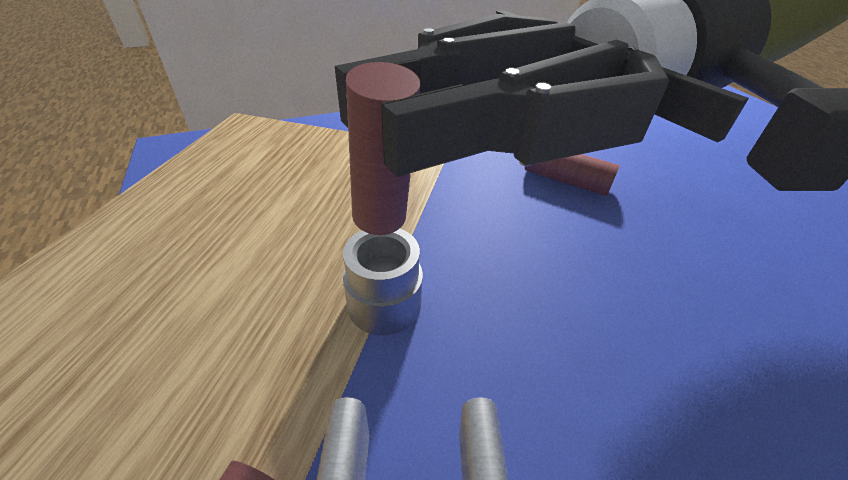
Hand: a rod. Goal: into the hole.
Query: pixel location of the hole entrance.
[381, 250]
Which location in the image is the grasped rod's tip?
[379, 214]
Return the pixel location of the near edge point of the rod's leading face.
[380, 235]
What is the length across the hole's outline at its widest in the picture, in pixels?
50 px
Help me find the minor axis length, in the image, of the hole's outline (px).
35 px
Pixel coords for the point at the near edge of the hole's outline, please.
[382, 269]
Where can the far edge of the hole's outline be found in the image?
[380, 233]
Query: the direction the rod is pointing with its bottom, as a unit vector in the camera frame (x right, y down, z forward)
[-0.10, 0.64, 0.76]
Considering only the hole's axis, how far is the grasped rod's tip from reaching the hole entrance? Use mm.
23.7 mm
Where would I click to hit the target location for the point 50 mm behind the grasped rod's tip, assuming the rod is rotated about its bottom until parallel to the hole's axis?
[373, 113]
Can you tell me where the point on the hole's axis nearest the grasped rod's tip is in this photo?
[379, 214]
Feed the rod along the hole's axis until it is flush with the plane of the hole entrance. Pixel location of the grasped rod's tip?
[381, 250]
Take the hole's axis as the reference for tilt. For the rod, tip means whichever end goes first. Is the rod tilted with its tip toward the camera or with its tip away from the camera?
It's tilted 8° with its tip away from the camera.
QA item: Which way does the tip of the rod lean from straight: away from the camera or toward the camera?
The tip leans 8° away from the camera.
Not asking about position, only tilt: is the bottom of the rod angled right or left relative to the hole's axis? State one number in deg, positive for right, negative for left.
-3
